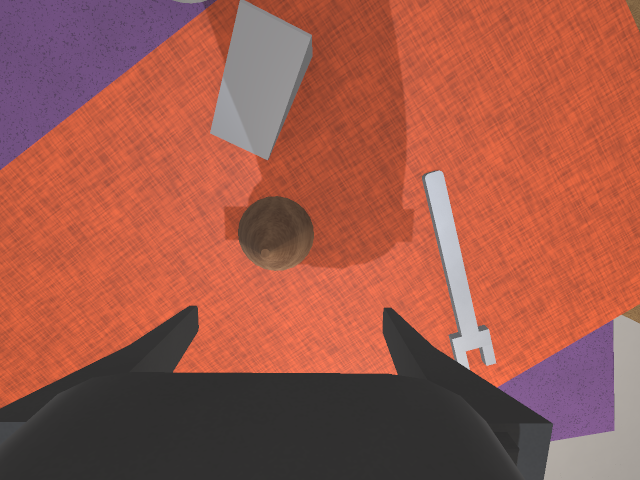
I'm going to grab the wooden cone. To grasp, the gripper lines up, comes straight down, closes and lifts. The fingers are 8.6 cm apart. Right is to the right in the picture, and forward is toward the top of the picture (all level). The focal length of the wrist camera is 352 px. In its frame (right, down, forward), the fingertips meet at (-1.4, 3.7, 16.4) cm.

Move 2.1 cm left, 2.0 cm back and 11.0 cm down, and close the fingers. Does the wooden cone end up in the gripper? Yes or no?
No

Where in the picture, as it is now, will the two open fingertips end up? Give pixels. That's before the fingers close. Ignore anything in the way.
(218, 282) and (327, 283)

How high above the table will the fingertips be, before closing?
4.9 cm

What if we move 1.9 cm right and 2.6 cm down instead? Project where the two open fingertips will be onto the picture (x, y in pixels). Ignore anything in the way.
(248, 296) and (407, 298)

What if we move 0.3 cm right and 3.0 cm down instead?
(221, 294) and (378, 296)
